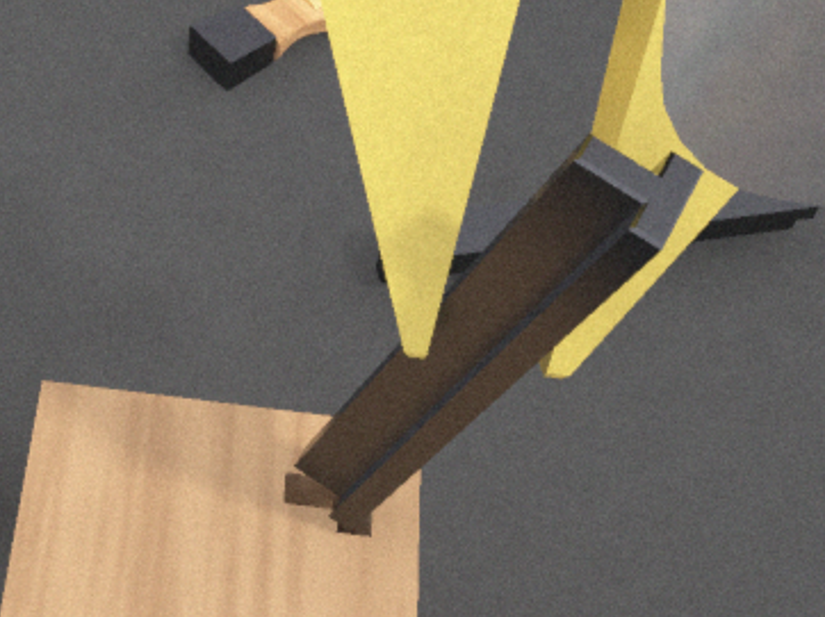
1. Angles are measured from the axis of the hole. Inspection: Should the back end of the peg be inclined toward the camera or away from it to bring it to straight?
The back end should be inclined 6.8° away from the camera.
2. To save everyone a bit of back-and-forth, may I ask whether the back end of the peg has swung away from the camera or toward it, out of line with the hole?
Toward
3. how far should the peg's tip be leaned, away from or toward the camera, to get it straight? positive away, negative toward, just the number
-6.8°
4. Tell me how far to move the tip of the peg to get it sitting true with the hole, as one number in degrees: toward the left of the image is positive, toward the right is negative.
-13.8°
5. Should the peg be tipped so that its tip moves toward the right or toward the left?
Its tip should move toward the right.
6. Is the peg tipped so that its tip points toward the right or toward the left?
Its tip points toward the left.
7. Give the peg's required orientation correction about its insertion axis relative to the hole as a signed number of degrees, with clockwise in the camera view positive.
-23.0°
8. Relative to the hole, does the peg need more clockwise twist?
No.
